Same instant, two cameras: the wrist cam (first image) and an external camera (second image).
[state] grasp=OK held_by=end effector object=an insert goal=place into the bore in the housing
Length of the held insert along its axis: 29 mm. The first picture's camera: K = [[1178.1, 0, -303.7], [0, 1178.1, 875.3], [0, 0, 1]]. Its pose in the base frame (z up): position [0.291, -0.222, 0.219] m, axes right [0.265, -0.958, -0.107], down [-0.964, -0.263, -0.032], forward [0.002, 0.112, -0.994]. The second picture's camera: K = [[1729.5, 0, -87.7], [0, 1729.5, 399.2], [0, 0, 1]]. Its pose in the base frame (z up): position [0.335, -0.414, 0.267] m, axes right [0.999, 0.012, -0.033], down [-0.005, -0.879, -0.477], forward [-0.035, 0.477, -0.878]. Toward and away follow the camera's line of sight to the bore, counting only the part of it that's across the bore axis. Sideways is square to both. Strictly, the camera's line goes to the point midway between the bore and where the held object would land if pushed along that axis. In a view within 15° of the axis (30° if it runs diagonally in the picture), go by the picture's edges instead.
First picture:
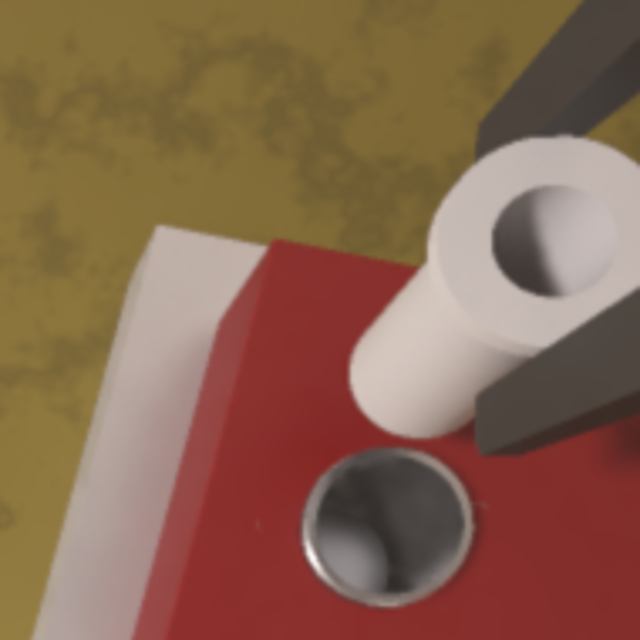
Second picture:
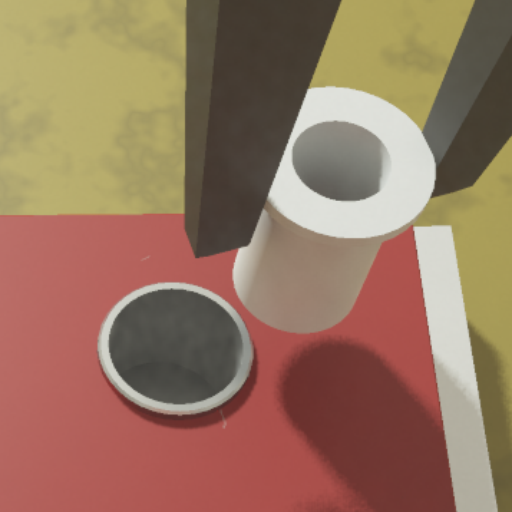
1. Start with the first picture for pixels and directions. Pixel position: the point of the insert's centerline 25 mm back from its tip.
[534, 260]
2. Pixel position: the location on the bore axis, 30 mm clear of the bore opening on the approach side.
[512, 440]
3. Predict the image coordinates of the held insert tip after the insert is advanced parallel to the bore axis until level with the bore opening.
[384, 405]
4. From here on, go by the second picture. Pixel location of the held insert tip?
[295, 280]
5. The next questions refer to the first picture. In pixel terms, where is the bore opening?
[389, 524]
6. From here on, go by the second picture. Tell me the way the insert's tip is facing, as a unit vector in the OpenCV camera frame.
[-0.02, 0.48, 0.88]
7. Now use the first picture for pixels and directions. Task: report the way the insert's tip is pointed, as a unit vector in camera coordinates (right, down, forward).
[0.10, 0.08, 0.99]
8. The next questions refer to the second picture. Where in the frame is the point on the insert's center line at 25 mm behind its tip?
[335, 177]
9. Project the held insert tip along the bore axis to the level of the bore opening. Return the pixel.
[284, 316]
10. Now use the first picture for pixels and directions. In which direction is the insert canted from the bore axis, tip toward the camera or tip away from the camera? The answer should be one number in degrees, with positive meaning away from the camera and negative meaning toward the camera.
-2
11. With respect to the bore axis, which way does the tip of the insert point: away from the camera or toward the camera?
Toward
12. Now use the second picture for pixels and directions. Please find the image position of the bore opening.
[175, 345]
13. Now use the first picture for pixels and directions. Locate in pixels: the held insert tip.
[420, 372]
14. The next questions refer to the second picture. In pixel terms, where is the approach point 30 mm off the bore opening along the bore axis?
[198, 231]
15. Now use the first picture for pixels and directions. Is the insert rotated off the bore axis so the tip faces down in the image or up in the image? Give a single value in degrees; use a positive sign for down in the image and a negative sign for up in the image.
+2
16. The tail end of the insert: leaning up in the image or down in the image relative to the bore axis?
Up
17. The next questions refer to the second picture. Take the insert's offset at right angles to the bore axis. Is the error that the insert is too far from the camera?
Yes
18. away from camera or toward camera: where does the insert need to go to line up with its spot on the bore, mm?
toward camera, 9.3 mm
